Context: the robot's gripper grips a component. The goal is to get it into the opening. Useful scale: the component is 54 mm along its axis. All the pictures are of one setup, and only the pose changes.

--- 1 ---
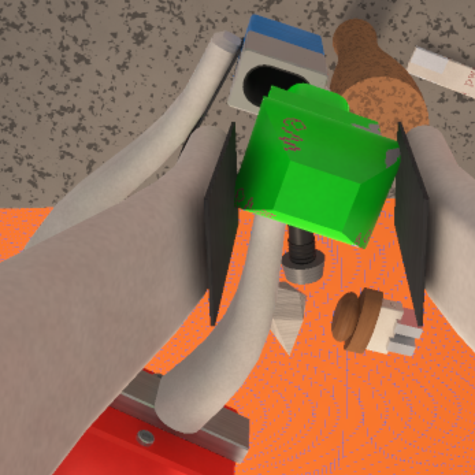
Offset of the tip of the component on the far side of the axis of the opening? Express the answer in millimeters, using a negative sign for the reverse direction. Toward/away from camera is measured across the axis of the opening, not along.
1.1
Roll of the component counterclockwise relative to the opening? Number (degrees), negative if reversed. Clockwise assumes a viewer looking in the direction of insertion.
-1
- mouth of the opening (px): (277, 90)
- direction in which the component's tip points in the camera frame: [0.01, -0.35, 0.94]
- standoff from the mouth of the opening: 7.4 mm

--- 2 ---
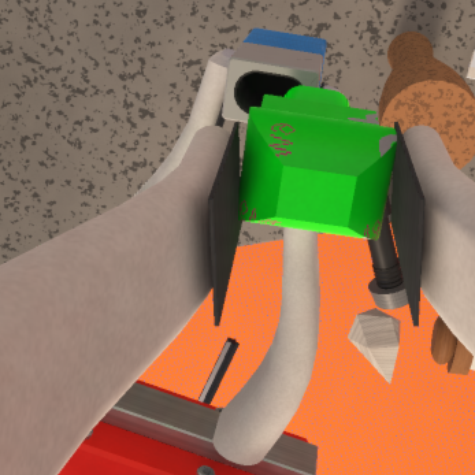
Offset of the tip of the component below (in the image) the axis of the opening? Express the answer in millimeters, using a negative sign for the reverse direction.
1.4
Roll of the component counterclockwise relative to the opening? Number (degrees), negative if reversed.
0
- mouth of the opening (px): (270, 95)
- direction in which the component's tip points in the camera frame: [0.01, -0.35, 0.94]
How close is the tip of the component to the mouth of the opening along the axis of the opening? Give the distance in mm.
Unclear when looking along the axis: about 0 to 8 mm. A side view would help.

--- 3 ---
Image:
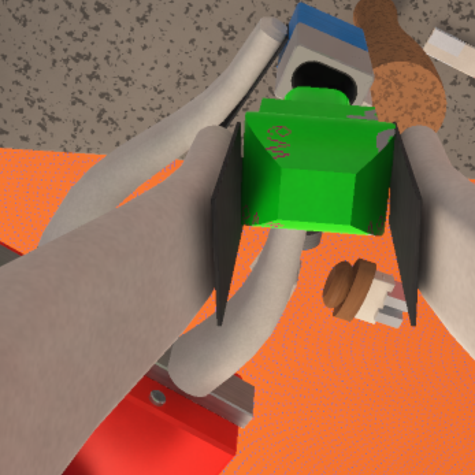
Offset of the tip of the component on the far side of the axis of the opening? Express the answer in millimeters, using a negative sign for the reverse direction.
-0.9
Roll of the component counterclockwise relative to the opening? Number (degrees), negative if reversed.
19
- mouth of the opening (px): (324, 86)
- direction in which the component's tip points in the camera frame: [0.01, -0.35, 0.94]
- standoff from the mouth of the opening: 13.6 mm

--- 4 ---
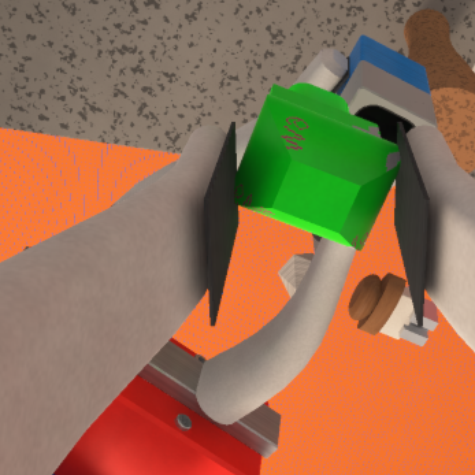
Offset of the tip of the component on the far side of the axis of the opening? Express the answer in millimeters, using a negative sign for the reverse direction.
-7.2
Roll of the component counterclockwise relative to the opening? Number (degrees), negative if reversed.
5
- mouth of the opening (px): (384, 131)
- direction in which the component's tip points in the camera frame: [0.01, -0.35, 0.94]
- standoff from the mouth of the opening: 4.2 mm
